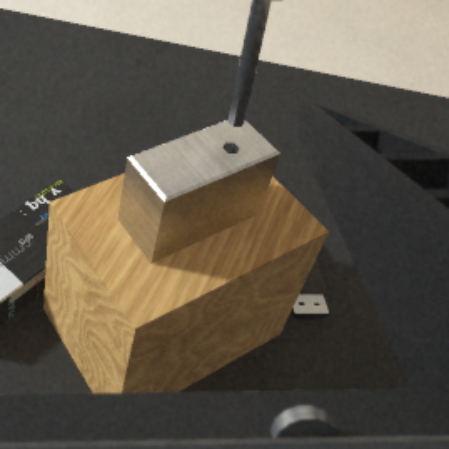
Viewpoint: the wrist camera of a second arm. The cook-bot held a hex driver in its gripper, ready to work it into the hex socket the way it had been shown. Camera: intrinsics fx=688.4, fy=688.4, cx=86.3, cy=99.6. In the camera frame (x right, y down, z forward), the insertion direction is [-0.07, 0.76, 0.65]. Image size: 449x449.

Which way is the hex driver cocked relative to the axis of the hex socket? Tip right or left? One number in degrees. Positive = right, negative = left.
3
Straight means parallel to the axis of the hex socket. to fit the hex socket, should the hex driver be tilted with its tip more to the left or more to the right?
left
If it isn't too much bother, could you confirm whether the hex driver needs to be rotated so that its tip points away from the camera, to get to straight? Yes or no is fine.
Yes
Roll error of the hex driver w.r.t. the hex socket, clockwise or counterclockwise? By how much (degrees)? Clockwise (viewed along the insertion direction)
Can't tell exactly from this view: somewhere between 8° clockwise and 28° counterclockwise. A closer look or another angle would help.
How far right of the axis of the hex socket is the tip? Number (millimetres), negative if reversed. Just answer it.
-1
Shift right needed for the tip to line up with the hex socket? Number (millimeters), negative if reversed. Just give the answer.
1
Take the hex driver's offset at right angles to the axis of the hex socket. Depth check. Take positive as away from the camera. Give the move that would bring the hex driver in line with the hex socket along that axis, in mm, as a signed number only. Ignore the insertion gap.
-1
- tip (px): [235, 123]
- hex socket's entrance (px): [231, 148]
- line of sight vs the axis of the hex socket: 48°
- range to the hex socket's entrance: 21.7 cm
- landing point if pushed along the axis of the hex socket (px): [229, 144]
